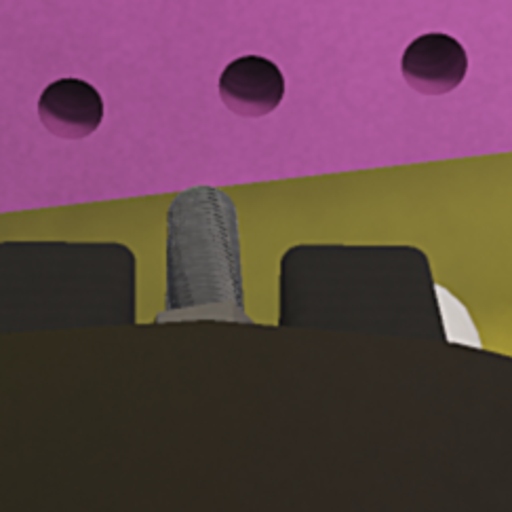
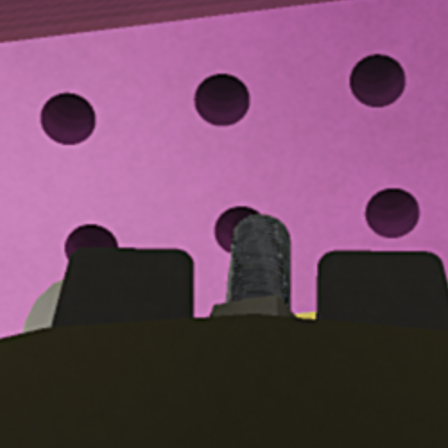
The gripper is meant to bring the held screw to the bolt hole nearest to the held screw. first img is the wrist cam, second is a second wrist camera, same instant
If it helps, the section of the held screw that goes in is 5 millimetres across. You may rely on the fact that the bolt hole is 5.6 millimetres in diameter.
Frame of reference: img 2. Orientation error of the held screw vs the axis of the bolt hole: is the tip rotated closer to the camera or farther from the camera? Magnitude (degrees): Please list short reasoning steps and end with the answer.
Tip at [261, 240]
10 mm back along its center line: [258, 290]
If it were straight, that would be at [261, 294]
The difference has a component of 4.0 px closer to the camera
At about 11.83 px/mm, that's 4.0 / 11.83 = 0.3 mm
Its back end leans asin(0.3 / 10) = 2° that way, so its tip points farther from the camera
Answer: Farther, 2°
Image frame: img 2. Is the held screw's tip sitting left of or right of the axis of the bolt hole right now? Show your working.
Tip at [261, 240], bolt hole at [222, 100]
Gap along the axis ≈ 30.5 mm
Pushed straight in, it lands at [262, 114]
Its miss has a component of 40.4 px right
Scale that way ≈ 10.04 px/mm
Offset = 40.4 / 10.04 = 4.0 mm
Answer: Right
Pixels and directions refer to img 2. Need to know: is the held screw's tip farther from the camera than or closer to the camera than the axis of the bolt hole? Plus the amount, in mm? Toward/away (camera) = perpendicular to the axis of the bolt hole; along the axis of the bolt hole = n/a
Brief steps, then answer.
Img 2: tip at [261, 240], bolt hole at [222, 100]
Img 1: tip at [202, 215], bolt hole at [251, 86]
Let g be the gap along the axis, d the offset away from img 2's camera, and s the offset to the right in img 2
s ≈ 4.0 mm
In img 2 it looks 11.3 mm out along the axis: 0.33 g + 0.94 d - 0.04 s = 11.3
In img 1 it looks 8.8 mm out along the axis: 0.34 g - 0.94 d - 0.09 s = 8.8
Solving: g = 30.8 mm, d = 1.4 mm
Answer: Farther, 1.4 mm
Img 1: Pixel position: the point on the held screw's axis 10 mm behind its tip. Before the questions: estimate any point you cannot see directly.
[204, 283]
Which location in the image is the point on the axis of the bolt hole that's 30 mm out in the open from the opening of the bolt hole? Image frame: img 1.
[258, 232]
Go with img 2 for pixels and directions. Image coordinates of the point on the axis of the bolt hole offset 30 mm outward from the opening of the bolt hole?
[213, 221]
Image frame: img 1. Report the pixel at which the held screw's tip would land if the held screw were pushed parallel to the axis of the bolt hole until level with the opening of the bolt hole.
[204, 69]
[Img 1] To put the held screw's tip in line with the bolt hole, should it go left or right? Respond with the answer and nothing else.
Right
